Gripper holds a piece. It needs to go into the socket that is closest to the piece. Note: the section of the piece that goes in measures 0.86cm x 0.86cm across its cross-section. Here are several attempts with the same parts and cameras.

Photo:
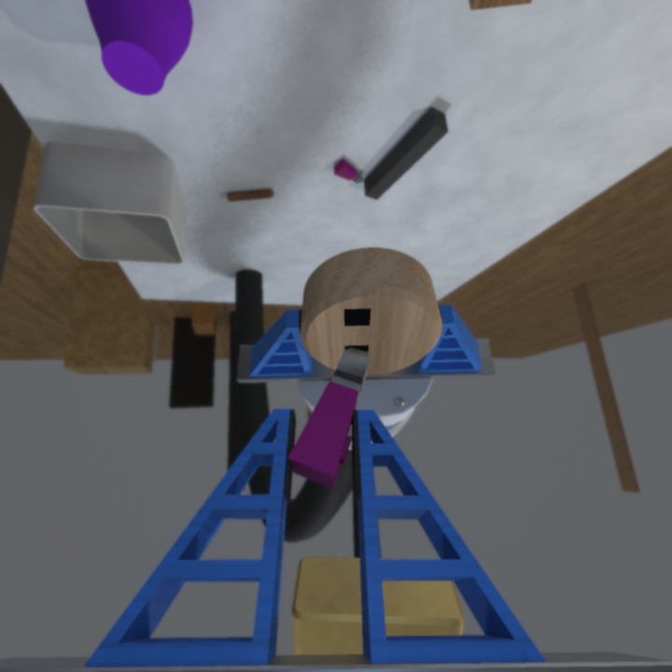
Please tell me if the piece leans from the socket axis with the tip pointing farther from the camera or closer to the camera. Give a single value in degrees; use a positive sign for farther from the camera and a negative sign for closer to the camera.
-3
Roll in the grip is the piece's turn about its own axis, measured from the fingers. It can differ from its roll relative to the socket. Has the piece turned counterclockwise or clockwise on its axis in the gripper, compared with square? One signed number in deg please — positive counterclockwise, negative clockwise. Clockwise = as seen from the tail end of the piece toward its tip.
1
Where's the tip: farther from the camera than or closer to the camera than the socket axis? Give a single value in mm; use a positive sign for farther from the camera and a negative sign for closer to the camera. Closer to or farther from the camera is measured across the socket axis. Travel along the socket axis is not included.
4.3
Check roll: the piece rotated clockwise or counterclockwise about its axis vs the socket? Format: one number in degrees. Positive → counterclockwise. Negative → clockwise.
-4
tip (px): [358, 354]
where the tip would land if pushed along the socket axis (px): [357, 325]
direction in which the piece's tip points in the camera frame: [0.35, -0.78, 0.51]
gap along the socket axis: 11.9 mm

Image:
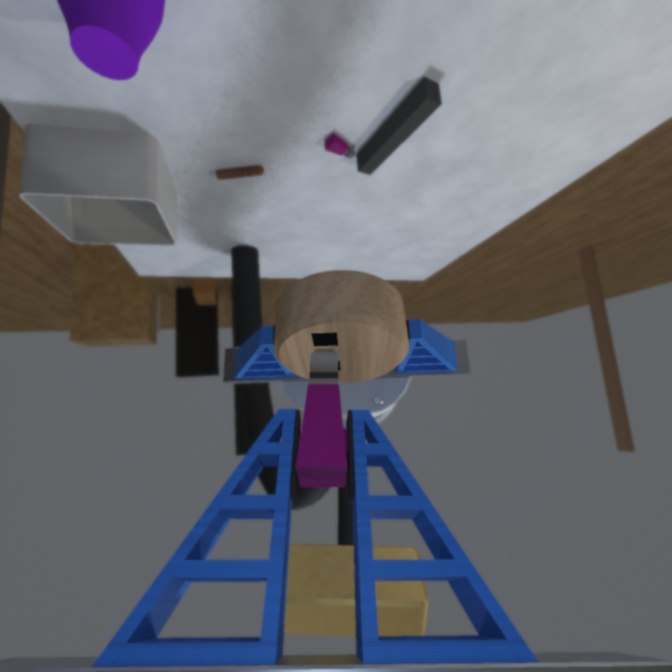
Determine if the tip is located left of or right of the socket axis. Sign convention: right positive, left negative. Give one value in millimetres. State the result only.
-0.2
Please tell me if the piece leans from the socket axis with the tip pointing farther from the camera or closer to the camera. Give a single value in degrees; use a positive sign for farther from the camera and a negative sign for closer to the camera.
6
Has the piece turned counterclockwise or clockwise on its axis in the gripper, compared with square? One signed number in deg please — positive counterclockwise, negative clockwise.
1
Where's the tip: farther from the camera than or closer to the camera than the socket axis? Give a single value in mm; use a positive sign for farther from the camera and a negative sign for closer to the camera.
-3.6
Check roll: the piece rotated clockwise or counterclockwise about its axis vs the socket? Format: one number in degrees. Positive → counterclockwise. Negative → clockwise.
-4
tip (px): [324, 353]
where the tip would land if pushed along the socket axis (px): [324, 334]
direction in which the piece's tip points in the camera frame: [0.00, -0.79, 0.61]
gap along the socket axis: 7.6 mm

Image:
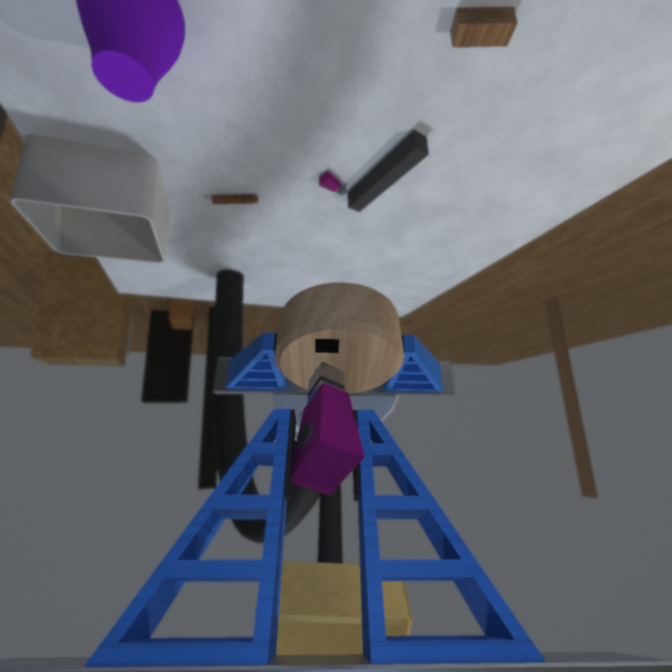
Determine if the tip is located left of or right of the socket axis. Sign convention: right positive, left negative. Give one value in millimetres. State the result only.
-0.1
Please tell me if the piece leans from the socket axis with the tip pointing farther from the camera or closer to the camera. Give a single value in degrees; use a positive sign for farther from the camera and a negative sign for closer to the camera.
19
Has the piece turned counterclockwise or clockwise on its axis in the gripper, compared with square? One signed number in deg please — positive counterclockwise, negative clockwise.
-28
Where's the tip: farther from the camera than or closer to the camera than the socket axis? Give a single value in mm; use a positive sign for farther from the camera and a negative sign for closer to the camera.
-2.2
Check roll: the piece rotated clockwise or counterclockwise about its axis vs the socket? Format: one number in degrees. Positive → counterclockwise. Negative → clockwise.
-28
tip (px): [326, 370]
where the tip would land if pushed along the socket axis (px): [326, 342]
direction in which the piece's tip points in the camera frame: [-0.02, -0.54, 0.84]
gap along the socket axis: 11.8 mm

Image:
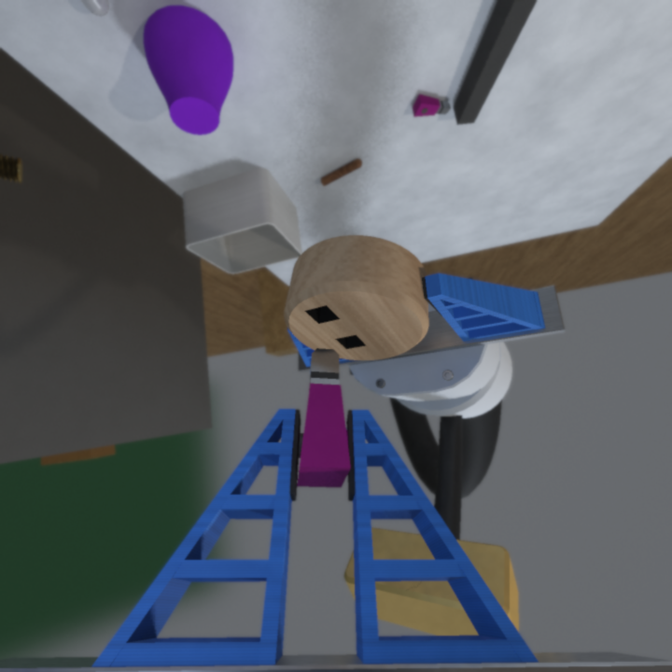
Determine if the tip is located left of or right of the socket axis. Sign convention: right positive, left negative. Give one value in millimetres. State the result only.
2.4
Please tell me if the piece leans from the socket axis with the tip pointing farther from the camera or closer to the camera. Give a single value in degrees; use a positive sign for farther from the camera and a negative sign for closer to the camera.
9
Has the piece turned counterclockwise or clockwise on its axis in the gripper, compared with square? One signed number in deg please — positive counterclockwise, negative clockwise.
-5
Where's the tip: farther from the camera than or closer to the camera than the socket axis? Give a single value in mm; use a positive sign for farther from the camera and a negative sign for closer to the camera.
3.9
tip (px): [324, 353]
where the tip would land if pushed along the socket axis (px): [328, 321]
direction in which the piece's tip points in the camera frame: [0.00, -0.79, 0.61]
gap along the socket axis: 12.3 mm

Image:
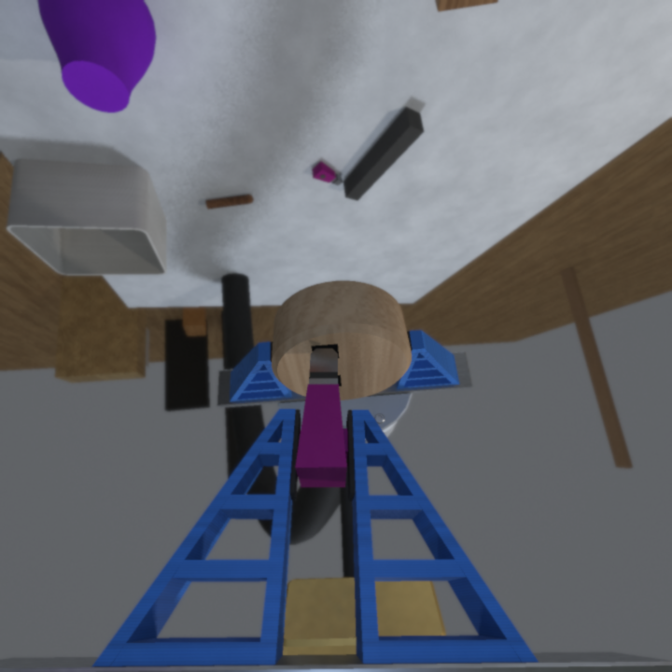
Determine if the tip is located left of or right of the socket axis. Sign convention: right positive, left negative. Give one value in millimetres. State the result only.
-0.3
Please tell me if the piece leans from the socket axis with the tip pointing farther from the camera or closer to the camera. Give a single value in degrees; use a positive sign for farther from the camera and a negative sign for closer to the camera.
1
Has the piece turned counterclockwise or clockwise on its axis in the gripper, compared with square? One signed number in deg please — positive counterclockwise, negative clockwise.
2
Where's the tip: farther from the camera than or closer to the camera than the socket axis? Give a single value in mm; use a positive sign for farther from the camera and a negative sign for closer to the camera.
-1.8
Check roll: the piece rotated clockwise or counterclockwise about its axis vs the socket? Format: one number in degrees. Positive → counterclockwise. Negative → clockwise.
-3
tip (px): [324, 353]
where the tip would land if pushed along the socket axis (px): [324, 349]
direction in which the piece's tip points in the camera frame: [0.00, -0.79, 0.61]
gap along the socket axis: 1.7 mm

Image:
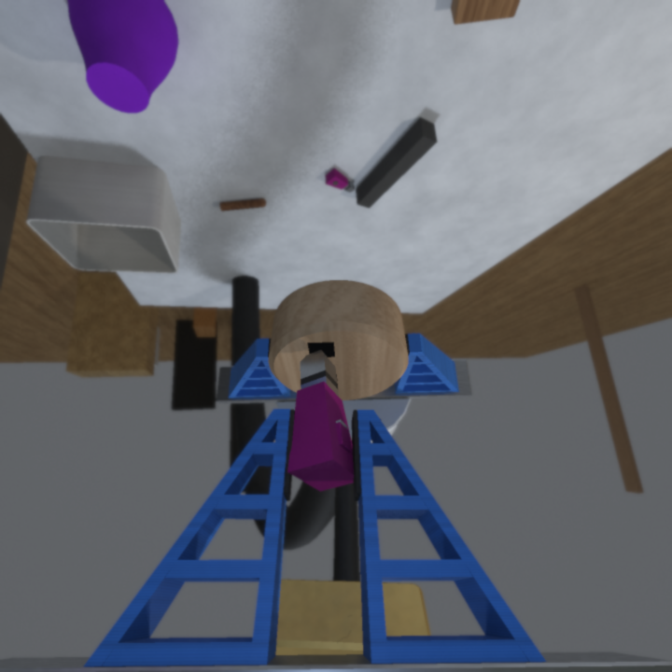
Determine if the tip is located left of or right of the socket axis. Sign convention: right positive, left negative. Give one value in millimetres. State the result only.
-1.3
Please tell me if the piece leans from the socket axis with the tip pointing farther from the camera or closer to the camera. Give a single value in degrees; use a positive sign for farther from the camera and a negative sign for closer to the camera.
4
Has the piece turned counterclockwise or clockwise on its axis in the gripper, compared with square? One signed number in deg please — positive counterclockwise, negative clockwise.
28
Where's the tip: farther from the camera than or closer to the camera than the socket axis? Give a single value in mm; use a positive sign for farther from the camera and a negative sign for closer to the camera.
-0.2
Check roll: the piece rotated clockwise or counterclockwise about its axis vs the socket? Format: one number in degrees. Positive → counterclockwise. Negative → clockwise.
23
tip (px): [317, 356]
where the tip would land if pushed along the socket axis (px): [317, 349]
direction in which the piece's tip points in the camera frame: [-0.09, -0.74, 0.66]
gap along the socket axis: 3.0 mm

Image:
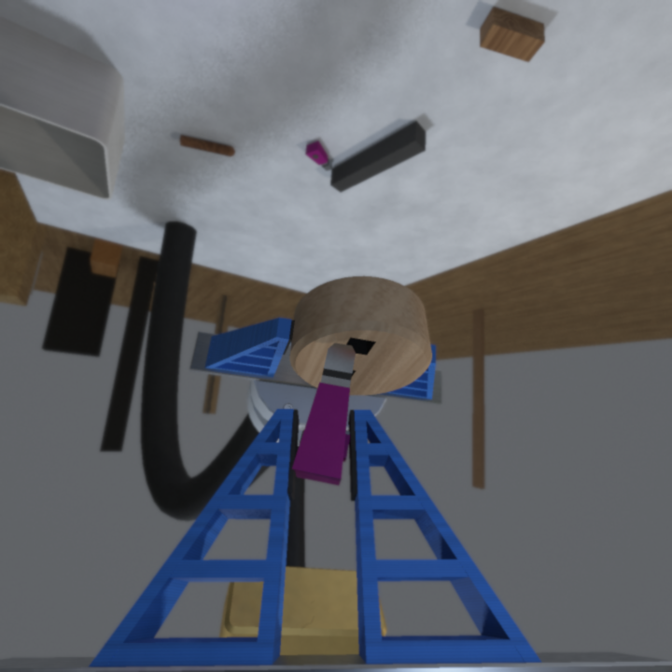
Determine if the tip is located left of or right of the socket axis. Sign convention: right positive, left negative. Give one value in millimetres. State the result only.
-5.2
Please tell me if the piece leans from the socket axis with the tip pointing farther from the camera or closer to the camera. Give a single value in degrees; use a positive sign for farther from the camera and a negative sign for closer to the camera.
-5
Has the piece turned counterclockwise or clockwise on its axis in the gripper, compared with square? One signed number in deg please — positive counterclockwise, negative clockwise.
1
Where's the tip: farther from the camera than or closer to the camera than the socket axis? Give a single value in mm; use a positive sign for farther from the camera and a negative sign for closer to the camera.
-2.8
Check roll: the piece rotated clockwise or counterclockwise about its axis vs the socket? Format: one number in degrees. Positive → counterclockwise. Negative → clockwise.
14
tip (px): [343, 348]
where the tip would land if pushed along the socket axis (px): [343, 342]
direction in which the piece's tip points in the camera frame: [0.18, -0.86, 0.47]
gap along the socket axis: 2.3 mm

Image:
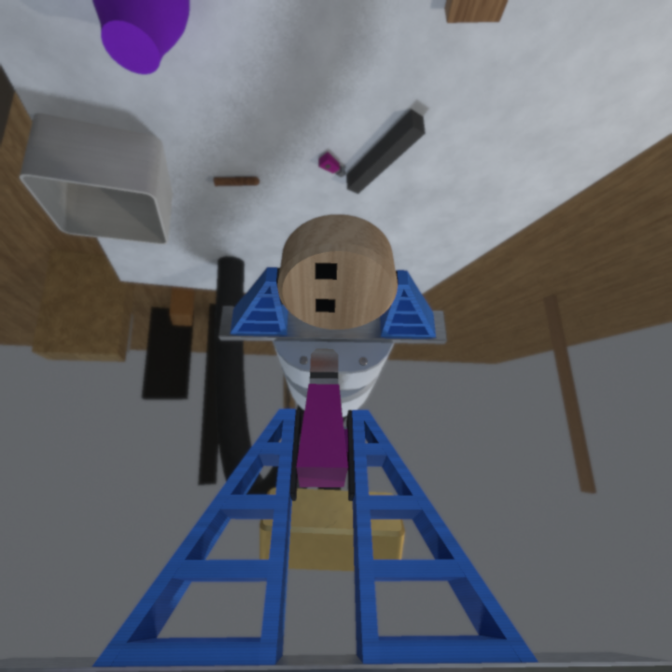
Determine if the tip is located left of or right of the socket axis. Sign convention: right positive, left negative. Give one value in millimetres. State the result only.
0.0
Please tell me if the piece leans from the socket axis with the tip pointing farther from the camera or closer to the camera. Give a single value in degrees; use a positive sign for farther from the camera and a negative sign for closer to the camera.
0
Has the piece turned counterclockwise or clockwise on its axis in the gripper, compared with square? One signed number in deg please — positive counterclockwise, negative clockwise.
0
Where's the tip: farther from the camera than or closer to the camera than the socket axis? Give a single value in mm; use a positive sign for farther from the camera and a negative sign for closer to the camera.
0.0
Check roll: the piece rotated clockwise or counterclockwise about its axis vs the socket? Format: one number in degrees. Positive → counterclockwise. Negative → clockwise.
0
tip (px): [324, 353]
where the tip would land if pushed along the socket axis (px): [326, 271]
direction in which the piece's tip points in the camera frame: [0.00, -0.79, 0.61]
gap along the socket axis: 39.9 mm
